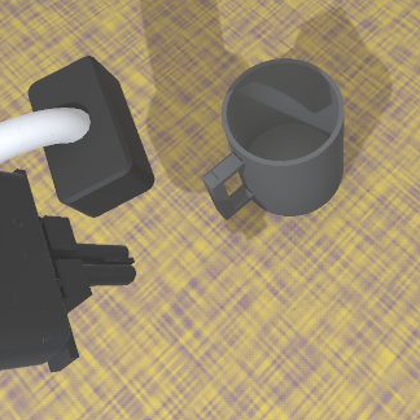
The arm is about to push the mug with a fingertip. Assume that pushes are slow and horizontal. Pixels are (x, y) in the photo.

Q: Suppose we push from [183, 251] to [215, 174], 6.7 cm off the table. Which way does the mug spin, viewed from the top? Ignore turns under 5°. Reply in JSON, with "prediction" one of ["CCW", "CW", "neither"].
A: {"prediction": "CW"}
